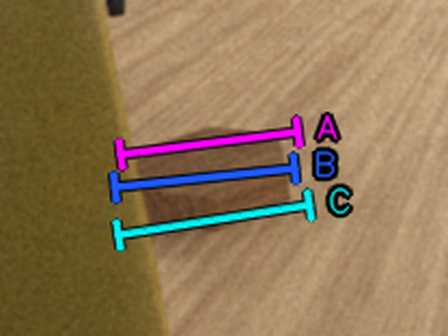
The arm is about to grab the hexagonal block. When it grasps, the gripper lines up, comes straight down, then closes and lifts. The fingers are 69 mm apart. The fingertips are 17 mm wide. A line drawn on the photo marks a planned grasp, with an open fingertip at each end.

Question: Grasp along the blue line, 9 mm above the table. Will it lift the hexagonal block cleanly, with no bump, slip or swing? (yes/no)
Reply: yes
